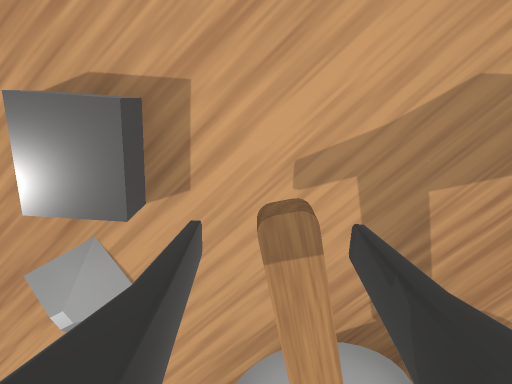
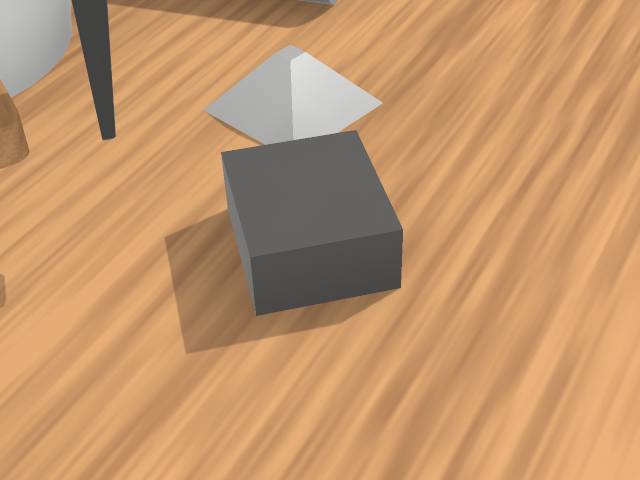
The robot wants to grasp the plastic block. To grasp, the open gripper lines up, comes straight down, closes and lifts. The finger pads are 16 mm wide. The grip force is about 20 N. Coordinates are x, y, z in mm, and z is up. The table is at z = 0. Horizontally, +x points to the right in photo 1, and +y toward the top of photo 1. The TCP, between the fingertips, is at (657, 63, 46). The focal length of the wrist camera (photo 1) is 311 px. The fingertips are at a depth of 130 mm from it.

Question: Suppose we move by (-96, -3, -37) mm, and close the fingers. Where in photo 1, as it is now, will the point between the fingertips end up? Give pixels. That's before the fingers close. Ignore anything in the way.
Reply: (93, 212)

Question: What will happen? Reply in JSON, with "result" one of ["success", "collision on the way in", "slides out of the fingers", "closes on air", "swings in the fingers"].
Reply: {"result": "success"}

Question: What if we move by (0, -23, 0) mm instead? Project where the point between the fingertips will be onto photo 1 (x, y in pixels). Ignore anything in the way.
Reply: (275, 285)

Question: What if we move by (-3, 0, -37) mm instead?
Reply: (266, 207)

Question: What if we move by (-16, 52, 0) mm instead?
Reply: (234, 108)

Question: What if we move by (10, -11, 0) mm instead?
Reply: (298, 262)

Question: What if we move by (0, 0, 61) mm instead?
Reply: (292, 354)

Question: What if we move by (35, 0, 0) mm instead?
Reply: (358, 238)

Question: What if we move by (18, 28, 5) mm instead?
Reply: (325, 176)

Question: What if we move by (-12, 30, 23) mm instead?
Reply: (246, 186)
